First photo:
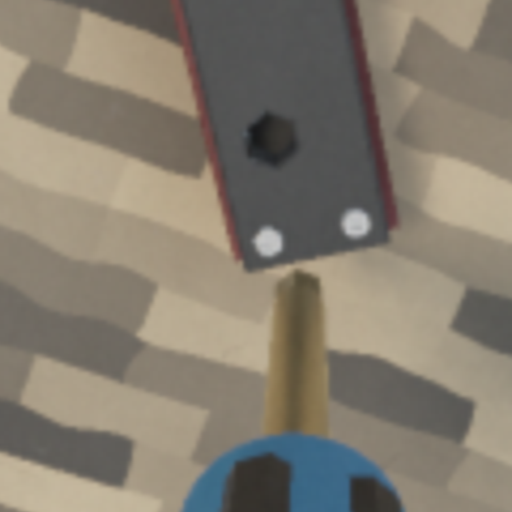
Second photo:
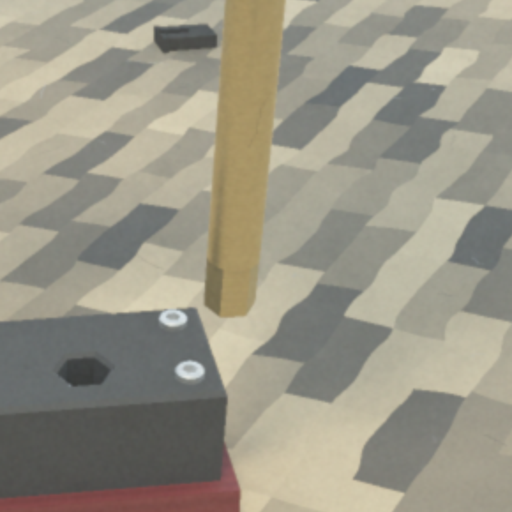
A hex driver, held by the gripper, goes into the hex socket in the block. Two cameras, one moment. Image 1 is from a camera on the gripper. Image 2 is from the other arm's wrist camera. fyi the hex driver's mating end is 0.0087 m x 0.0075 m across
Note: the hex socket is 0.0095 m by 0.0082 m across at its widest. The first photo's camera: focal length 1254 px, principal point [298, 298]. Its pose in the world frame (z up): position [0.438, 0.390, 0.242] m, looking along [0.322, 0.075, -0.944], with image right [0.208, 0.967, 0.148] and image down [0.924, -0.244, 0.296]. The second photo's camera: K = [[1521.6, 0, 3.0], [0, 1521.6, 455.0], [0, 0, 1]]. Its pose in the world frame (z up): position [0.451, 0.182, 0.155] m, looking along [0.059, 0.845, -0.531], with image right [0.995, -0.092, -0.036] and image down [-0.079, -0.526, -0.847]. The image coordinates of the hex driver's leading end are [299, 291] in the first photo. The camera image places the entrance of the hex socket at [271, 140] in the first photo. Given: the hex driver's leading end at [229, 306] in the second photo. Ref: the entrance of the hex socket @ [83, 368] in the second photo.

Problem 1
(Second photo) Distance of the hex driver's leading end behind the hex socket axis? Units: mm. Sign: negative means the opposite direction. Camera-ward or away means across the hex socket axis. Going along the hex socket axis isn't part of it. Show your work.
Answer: Tip at [229, 306], hex socket at [83, 368]
Gap along the axis ≈ 11.0 mm
Pushed straight in, it lands at [224, 359]
Its miss has a component of 15.1 px away from the viewer
Scale that way ≈ 3.43 px/mm
Offset = 15.1 / 3.43 = 4.4 mm
So: 4.4
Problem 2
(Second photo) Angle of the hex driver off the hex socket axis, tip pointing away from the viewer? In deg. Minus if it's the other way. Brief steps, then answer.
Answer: If it were straight, the hex driver would be seen about 56° from end-on
It's seen about 55° from end-on
Its rear end leans 56 - 55 = 1° toward the viewer, so its tip points away from the viewer
So: 1
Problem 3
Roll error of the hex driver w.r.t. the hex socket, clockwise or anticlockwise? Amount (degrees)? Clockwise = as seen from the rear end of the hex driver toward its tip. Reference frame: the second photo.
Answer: 3° clockwise
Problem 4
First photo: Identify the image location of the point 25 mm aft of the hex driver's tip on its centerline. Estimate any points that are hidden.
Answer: [298, 343]
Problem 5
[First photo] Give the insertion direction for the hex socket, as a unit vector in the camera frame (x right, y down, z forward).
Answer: [-0.02, -0.32, 0.95]
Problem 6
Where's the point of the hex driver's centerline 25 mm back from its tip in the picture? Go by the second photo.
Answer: [240, 175]
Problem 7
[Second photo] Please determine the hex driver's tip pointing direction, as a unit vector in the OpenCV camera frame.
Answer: [0.03, 0.75, 0.66]
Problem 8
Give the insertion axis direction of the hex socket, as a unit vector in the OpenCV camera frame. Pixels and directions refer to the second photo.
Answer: [0.02, 0.77, 0.63]
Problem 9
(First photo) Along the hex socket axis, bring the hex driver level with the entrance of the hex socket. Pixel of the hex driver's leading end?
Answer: [298, 271]
